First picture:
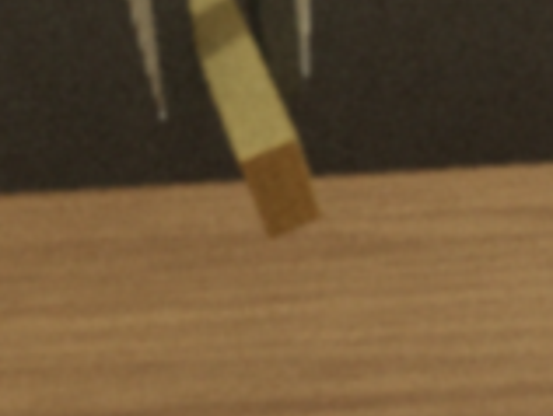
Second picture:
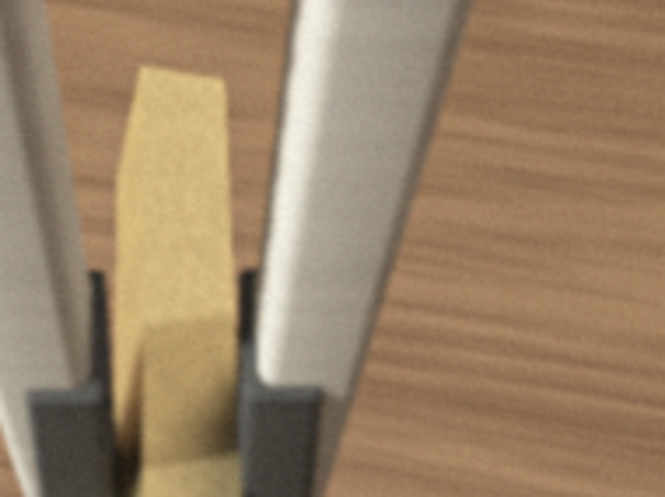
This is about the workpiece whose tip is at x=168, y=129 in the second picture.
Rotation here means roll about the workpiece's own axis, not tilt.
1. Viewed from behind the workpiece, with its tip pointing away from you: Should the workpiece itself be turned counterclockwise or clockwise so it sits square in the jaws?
Counterclockwise
